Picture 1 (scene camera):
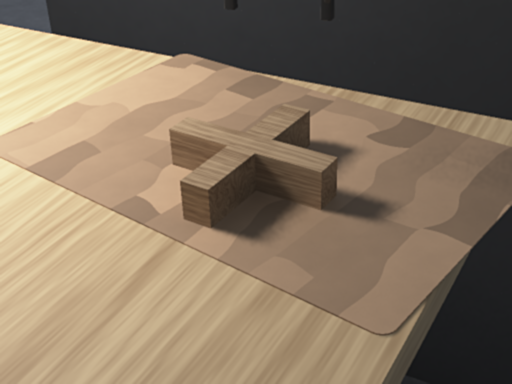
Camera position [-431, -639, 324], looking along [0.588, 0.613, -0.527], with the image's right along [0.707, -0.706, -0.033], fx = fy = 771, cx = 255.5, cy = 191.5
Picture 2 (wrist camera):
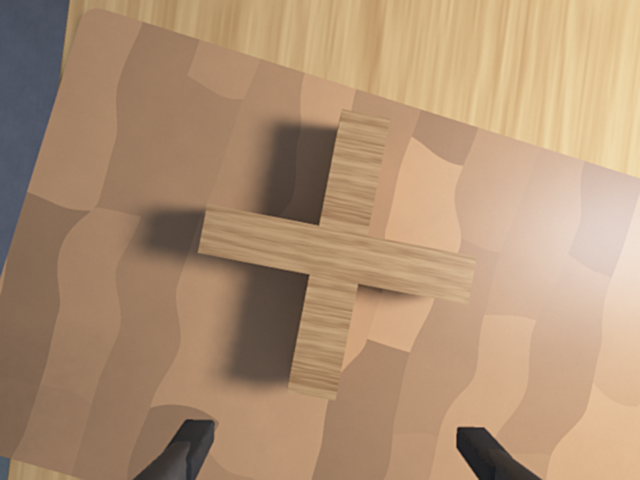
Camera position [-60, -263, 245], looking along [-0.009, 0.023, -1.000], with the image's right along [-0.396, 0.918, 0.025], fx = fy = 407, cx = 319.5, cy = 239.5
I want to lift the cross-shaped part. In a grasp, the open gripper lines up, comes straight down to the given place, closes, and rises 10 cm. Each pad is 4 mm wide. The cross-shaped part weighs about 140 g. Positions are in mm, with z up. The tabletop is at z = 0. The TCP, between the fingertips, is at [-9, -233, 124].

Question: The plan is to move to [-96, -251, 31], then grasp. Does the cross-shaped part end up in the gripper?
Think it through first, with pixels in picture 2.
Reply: Open fingertips: [290, 181] and [426, 187]
Their height above the table: 31 mm
Way in: clear.
The fingers overlap it by 3 mm from their tips.
Width at the pads: 26 mm
Once gripped, the pads press on it about 10° from head-on.
Weight: about 140 g
Center of mass: [336, 253], 37 mm horizontally from the middle of where it's gripped
The pads can hold that.
Answer: Yes
